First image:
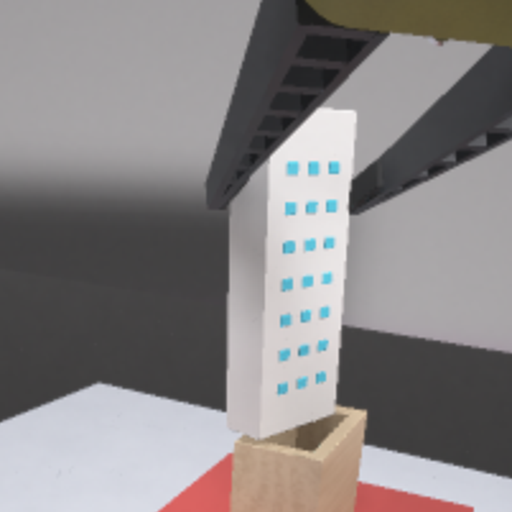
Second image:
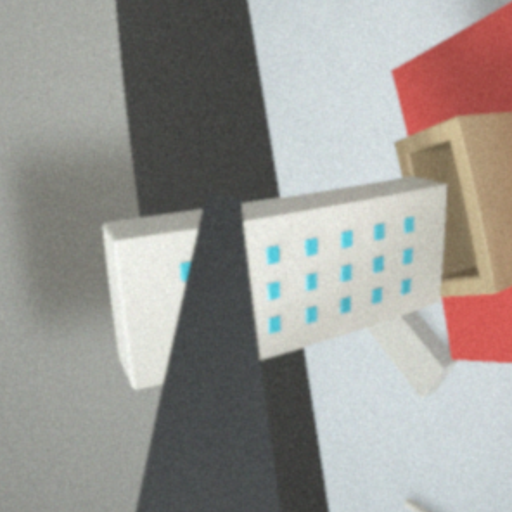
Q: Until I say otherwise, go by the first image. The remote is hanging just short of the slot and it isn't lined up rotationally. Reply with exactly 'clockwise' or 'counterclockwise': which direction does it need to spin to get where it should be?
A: counterclockwise
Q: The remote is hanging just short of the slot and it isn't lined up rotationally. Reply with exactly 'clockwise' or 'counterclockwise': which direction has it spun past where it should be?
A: clockwise
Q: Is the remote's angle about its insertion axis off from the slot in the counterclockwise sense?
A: No.
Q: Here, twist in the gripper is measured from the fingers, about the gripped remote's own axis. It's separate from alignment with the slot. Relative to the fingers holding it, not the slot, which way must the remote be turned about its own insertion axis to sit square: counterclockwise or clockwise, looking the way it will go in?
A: Clockwise
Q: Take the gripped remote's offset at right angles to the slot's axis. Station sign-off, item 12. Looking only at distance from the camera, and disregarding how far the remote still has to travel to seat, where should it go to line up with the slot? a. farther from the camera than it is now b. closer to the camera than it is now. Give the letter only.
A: a
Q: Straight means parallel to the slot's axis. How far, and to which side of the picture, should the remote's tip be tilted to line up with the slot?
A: 2° to the left
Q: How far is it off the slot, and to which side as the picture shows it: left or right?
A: 8.8 mm to the left
